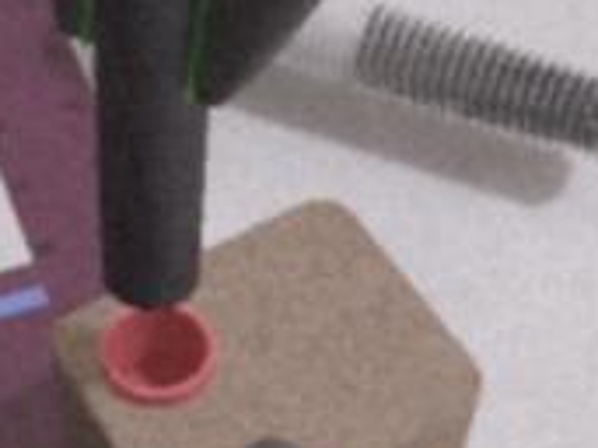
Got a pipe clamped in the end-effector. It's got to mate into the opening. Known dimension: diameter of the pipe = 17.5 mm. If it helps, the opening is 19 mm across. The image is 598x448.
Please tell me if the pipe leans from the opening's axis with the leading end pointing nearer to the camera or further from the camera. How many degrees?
0°
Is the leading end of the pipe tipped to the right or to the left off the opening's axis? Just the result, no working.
Left
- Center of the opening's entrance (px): (158, 347)
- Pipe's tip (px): (151, 271)
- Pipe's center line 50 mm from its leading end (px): (152, 48)
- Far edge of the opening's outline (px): (156, 306)
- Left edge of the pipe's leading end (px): (101, 272)
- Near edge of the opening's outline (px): (160, 389)
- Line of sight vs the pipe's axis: 39°
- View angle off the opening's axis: 36°
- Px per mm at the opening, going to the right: 5.3
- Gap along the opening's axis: 23.8 mm
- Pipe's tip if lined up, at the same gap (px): (155, 266)
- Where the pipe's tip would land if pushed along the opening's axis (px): (154, 351)
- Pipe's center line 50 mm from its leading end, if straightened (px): (141, 49)
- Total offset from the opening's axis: 1.2 mm
